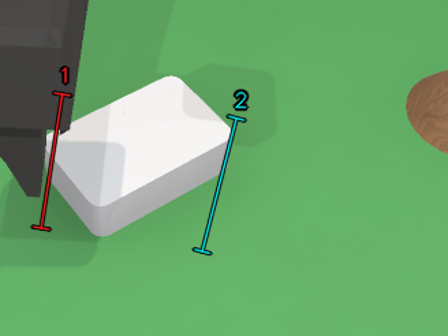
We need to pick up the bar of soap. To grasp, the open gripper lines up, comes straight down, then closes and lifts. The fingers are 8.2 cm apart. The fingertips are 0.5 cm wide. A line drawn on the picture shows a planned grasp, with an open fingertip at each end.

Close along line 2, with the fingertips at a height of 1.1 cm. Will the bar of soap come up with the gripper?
No.
